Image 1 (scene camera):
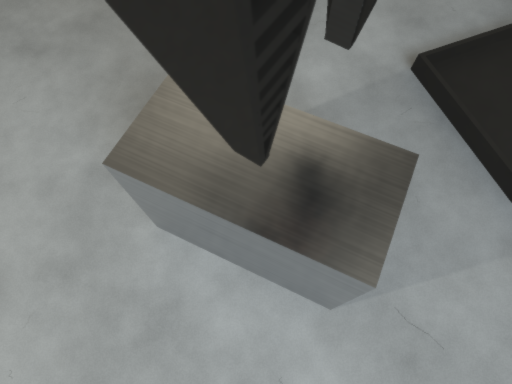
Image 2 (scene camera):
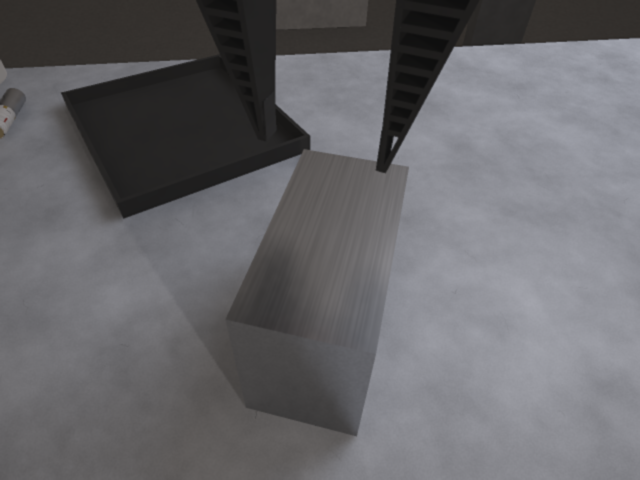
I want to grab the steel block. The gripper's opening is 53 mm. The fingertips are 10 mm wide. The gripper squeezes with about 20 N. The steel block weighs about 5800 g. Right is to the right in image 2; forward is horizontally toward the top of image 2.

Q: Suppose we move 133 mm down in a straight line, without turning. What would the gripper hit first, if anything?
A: The steel block
